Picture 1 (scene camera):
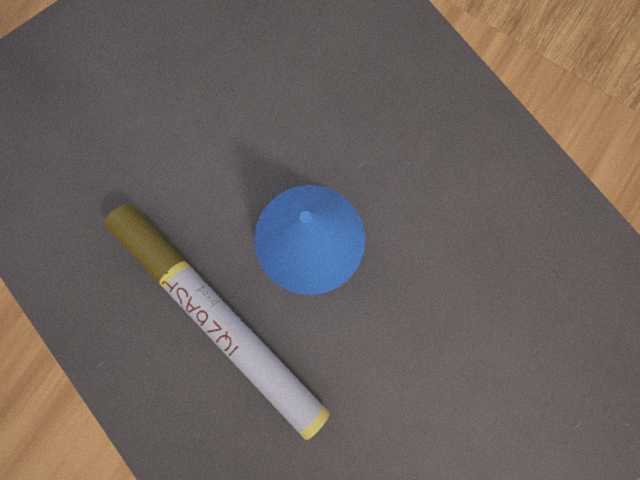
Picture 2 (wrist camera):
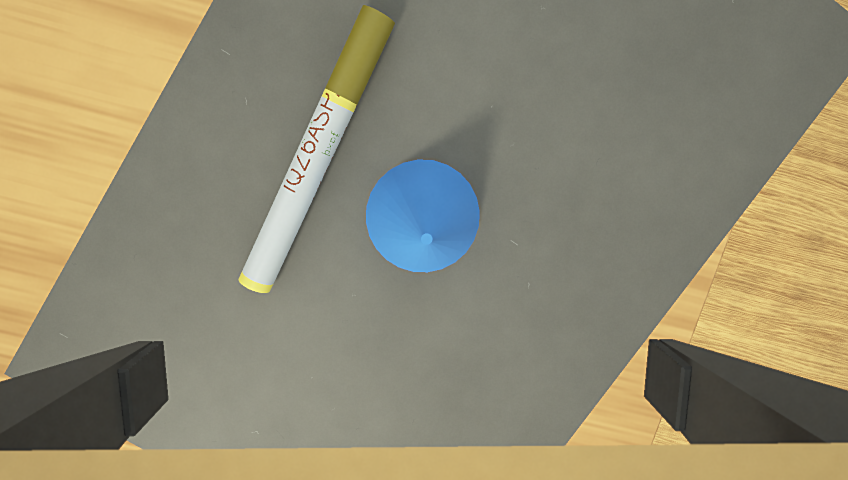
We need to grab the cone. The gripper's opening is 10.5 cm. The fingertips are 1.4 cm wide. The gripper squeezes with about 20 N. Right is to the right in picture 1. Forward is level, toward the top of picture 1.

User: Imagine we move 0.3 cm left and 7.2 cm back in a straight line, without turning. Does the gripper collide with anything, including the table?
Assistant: No.
